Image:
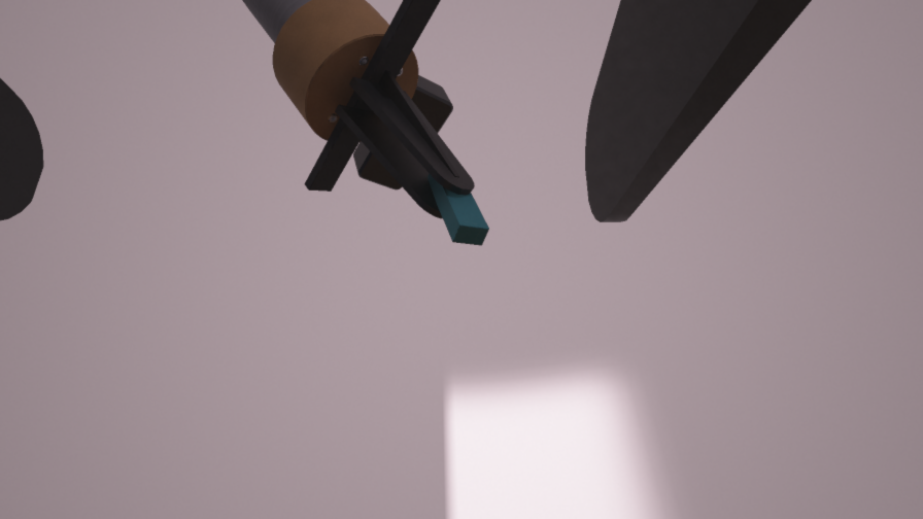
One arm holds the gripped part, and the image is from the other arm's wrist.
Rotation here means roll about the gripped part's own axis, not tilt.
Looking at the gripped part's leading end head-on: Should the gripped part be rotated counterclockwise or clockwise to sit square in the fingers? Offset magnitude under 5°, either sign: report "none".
Clockwise

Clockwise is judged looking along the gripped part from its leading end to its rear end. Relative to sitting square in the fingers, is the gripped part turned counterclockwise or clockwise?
Counterclockwise

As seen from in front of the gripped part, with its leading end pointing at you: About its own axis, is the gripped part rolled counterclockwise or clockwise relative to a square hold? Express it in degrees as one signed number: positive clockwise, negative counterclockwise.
-14

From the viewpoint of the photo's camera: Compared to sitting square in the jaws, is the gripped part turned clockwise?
No
